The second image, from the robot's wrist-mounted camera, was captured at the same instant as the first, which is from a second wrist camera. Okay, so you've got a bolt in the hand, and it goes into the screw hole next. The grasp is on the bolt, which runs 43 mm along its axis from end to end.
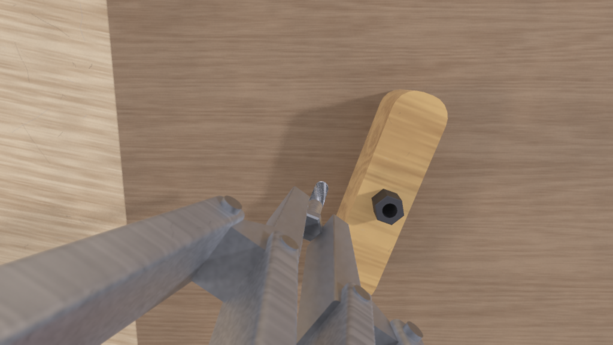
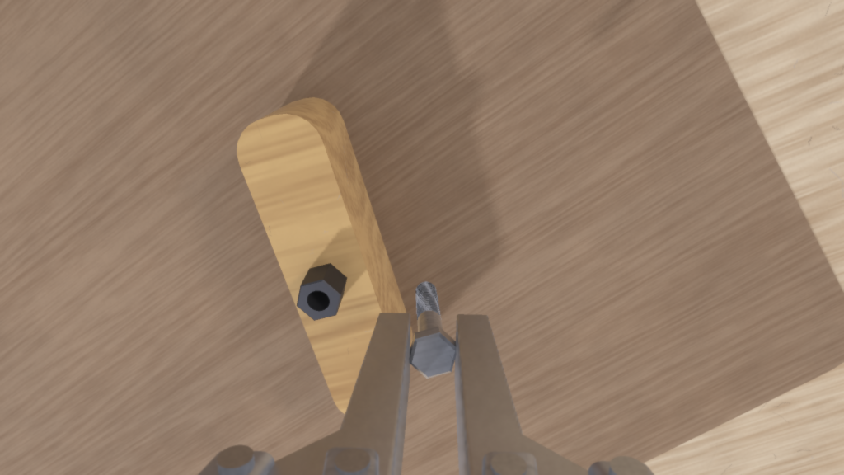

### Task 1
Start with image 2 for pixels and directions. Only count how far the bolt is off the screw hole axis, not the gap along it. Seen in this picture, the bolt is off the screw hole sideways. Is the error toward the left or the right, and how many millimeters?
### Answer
Toward the right, 29.7 mm
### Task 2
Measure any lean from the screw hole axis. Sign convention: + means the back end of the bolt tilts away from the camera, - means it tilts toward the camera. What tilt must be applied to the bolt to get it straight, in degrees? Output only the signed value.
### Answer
+8
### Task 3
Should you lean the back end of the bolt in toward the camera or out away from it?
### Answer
away
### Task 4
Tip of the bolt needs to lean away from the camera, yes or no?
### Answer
No
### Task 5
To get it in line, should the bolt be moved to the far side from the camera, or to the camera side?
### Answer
To the far side from the camera, 15.7 mm.
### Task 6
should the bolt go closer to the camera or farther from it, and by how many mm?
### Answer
farther from the camera, 15.7 mm
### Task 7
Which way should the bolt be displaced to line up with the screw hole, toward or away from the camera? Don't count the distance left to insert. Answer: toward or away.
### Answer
away
